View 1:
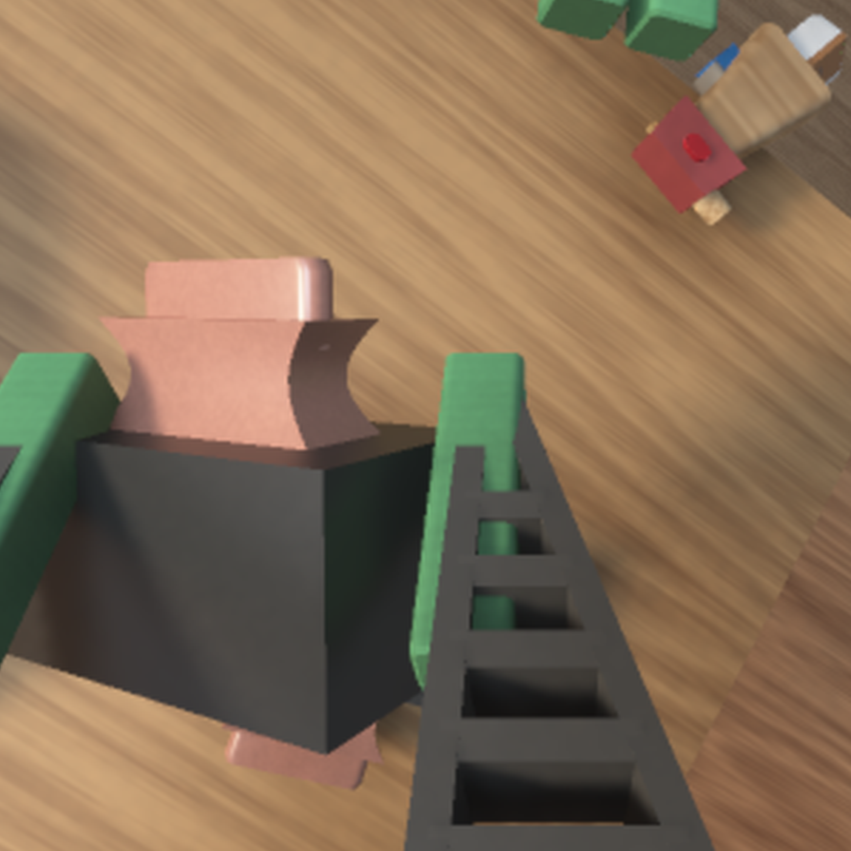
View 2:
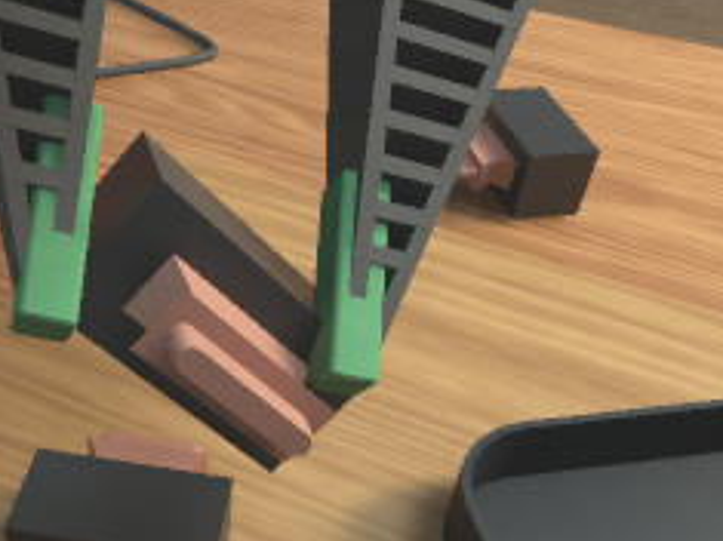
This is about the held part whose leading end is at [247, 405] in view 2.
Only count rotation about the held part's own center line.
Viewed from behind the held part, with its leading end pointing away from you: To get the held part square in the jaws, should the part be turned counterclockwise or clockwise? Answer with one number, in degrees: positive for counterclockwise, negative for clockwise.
-27
